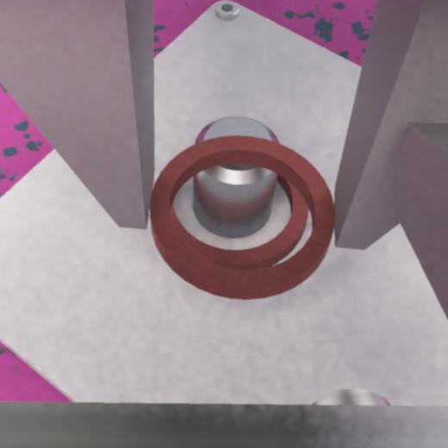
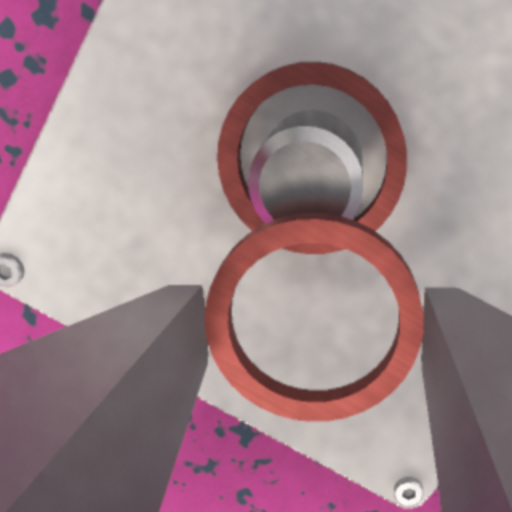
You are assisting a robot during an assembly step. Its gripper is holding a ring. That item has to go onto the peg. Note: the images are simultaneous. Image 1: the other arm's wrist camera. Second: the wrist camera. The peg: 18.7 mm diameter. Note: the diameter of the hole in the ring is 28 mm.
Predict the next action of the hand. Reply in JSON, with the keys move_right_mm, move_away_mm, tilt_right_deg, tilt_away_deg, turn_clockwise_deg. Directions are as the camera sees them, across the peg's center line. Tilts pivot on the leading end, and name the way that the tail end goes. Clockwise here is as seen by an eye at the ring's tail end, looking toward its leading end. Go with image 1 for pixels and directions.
{"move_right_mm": -2.1, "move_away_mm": 21.0, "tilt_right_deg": 0, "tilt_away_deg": -1, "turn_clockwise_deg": 0}
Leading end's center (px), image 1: (240, 220)
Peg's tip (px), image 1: (237, 143)
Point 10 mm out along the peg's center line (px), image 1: (240, 113)
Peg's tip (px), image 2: (305, 188)
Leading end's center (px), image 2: (315, 315)
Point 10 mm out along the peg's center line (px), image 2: (300, 202)
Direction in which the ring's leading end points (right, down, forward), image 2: [0.00, -0.38, 0.93]
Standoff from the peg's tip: 2.5 mm
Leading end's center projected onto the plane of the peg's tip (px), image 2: (316, 310)
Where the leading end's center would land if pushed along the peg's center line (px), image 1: (239, 226)
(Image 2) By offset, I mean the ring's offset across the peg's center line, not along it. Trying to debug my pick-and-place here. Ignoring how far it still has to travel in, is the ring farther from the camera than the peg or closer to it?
Farther
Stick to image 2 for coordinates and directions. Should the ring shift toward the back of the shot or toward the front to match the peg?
Toward the front
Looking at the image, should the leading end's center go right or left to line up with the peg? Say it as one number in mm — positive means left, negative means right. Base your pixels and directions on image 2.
5.6
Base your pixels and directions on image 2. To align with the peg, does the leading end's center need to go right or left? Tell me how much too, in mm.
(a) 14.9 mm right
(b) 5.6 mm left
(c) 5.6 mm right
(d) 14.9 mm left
b
